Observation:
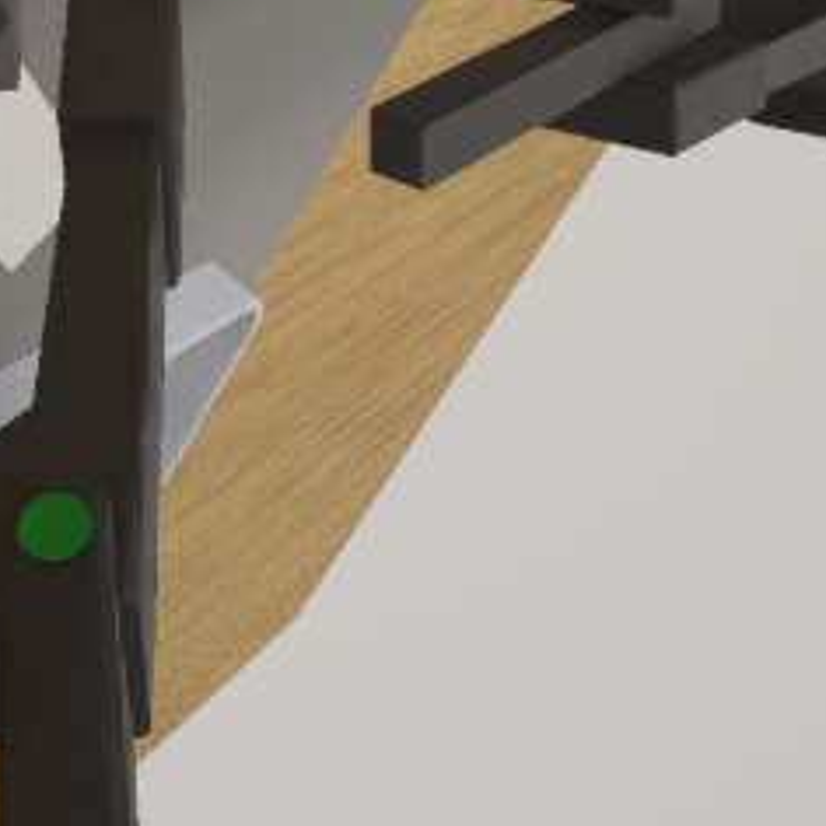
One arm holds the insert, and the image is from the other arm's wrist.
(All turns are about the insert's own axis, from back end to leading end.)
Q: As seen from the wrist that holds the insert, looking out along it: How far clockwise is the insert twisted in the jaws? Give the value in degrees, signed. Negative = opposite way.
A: -6
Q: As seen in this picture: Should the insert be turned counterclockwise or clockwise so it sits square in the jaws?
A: Counterclockwise
